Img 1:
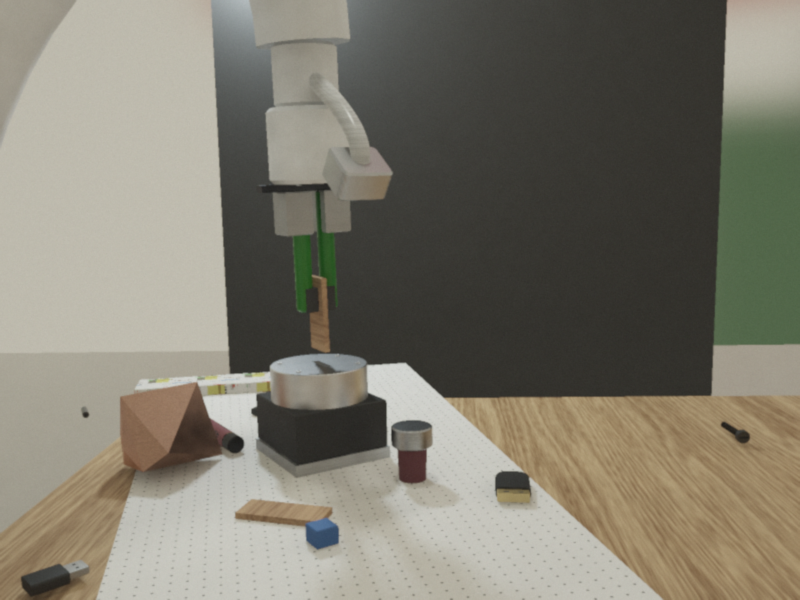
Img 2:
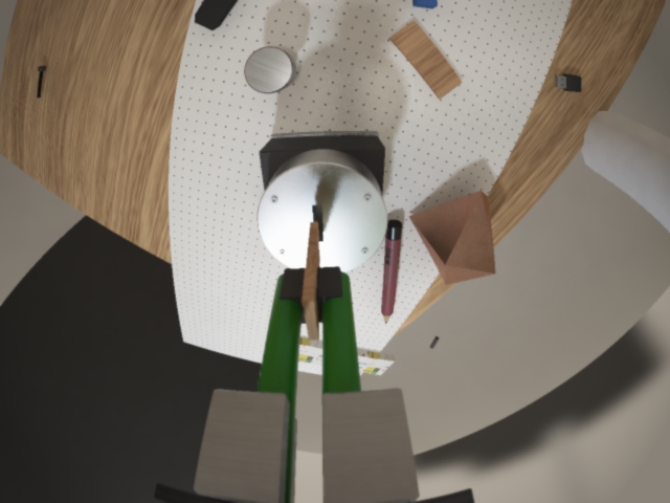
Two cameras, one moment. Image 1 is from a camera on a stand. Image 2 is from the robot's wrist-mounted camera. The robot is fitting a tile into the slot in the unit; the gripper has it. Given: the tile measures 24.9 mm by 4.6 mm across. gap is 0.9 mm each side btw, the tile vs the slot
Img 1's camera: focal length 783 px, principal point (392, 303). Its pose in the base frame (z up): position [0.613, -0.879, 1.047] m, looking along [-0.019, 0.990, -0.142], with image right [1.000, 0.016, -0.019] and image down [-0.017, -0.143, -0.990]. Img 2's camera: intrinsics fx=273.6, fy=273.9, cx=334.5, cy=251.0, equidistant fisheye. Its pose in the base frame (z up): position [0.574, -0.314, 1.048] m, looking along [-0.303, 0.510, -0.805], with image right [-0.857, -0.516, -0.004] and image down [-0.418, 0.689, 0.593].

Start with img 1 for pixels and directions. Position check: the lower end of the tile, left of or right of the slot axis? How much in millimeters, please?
0.7 mm left

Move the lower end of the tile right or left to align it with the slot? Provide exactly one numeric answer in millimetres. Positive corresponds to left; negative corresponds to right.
-0.7

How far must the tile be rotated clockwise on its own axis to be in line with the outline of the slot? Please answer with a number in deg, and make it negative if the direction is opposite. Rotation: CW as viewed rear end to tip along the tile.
1.1

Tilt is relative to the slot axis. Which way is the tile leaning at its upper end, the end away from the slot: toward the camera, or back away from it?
Toward the camera

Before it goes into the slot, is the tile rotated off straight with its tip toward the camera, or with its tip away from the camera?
It's rotated with its tip away from the camera.

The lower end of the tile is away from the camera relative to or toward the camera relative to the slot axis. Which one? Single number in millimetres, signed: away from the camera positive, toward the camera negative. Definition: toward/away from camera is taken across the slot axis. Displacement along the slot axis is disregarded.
4.1

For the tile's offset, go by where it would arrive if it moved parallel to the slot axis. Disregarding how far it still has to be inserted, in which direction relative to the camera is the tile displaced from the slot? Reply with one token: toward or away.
away

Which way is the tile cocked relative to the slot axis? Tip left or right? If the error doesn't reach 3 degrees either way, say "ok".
ok

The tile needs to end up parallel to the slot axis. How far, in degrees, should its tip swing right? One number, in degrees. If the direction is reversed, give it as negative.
-1.1
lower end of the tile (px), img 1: (320, 349)
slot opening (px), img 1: (321, 363)
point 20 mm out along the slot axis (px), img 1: (321, 340)
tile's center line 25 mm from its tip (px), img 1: (319, 320)
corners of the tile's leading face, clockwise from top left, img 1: (311, 347), (316, 346), (329, 351), (324, 352)
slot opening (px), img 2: (318, 224)
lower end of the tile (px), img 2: (315, 240)
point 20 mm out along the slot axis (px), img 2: (316, 242)
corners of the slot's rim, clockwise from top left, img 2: (311, 204), (322, 204), (324, 242), (314, 242)
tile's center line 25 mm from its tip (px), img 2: (313, 266)
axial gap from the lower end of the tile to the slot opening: 11.5 mm
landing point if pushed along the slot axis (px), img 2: (316, 229)
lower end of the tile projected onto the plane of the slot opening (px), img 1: (321, 362)

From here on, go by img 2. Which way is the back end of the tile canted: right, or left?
It's canted right.

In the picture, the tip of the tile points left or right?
left
